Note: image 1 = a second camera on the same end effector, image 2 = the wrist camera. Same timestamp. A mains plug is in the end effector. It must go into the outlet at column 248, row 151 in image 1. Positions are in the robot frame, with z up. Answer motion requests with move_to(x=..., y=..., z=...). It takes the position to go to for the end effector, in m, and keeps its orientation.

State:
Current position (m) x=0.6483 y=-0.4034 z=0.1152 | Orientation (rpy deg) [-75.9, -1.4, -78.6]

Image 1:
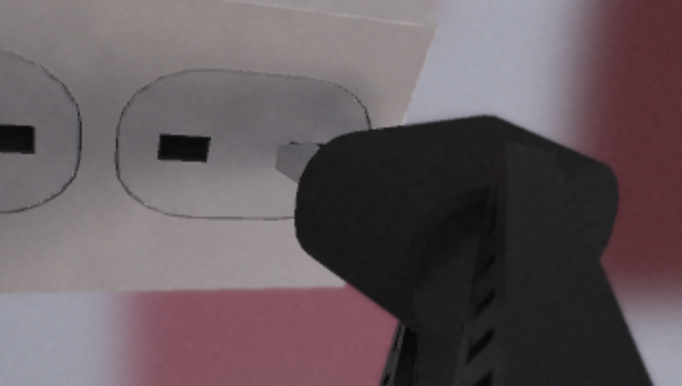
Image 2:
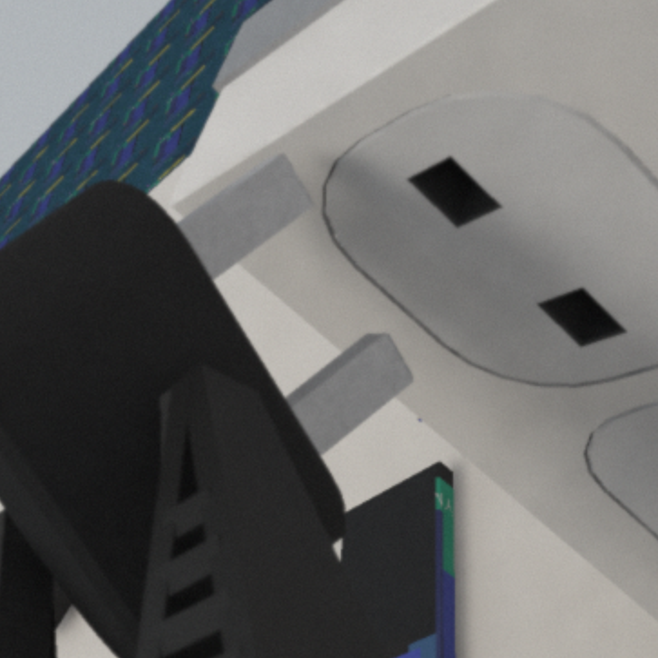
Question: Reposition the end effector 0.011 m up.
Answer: move_to(x=0.6483, y=-0.4034, z=0.1262)
